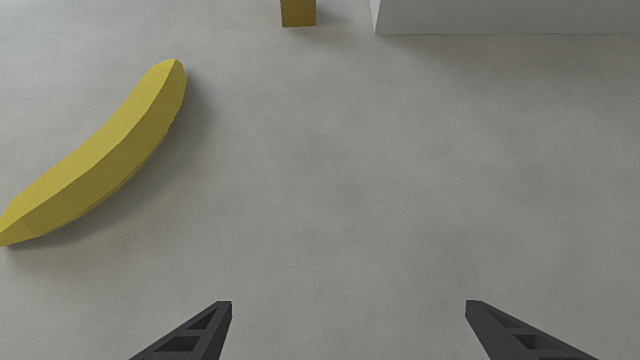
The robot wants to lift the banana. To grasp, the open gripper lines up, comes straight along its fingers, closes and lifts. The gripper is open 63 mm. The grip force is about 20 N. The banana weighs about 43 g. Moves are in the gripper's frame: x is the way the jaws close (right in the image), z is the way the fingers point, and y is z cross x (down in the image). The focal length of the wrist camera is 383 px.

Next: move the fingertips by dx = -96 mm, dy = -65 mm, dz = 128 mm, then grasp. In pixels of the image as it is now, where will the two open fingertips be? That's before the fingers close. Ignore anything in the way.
(103, 82) and (216, 83)

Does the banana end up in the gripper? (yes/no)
yes
